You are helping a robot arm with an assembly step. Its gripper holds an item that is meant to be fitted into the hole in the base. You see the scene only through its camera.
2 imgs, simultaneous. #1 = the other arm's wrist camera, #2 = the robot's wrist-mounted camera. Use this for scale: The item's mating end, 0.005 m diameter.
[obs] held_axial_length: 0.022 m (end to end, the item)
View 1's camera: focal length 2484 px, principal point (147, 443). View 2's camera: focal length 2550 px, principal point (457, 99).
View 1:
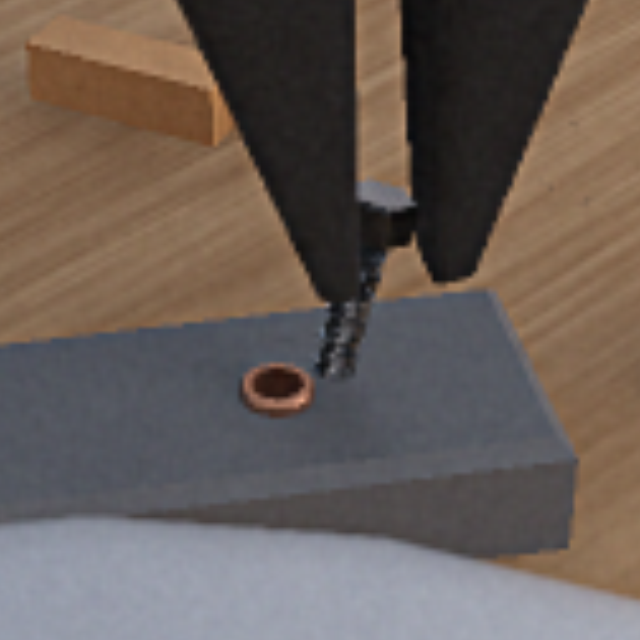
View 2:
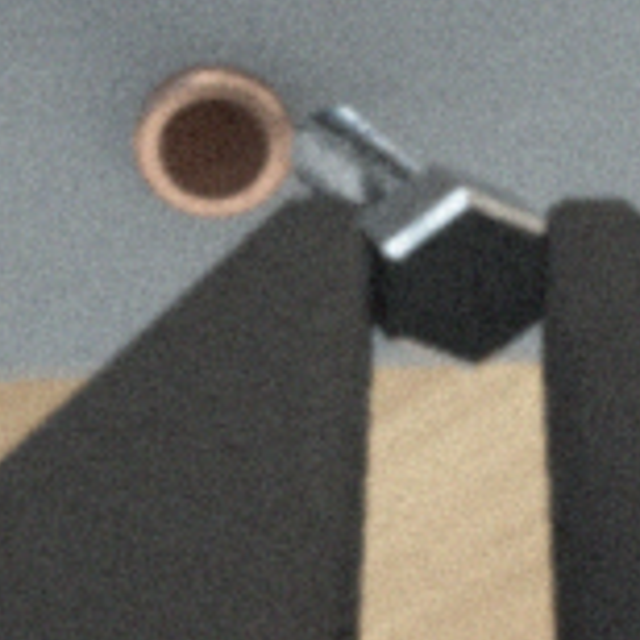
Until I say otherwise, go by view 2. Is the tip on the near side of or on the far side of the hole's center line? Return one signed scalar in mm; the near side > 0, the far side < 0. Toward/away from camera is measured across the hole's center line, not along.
0.2
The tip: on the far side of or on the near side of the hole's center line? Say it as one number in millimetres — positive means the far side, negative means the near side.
-0.2
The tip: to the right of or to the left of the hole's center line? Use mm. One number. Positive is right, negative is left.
6.2
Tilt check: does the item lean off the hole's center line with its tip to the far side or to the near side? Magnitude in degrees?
Far side, 7°
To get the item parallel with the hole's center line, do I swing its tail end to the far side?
Yes
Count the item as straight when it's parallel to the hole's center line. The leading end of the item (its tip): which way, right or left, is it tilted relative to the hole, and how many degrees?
Left, 15°
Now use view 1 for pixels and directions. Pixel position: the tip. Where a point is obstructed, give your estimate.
(331, 370)
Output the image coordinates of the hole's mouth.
(277, 383)
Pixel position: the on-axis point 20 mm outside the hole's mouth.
(278, 235)
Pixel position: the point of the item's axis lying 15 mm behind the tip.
(365, 252)
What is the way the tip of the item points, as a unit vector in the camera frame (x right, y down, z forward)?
[-0.21, 0.86, 0.47]
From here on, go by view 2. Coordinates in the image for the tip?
(332, 150)
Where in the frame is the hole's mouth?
(213, 149)
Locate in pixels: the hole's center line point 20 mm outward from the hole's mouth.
(207, 327)
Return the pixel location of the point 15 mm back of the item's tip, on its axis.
(421, 237)
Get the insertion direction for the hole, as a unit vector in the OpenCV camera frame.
[-0.07, -0.39, 0.92]
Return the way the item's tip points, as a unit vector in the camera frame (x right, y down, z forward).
[-0.33, -0.26, 0.91]
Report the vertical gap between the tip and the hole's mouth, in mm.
0.8 mm
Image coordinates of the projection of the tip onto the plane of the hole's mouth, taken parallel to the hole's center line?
(331, 144)
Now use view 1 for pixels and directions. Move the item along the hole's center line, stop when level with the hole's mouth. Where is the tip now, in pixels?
(331, 376)
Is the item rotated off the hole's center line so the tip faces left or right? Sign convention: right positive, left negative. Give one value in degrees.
-13
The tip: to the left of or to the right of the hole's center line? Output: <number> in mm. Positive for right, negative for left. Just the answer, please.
6.1
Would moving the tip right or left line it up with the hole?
Left
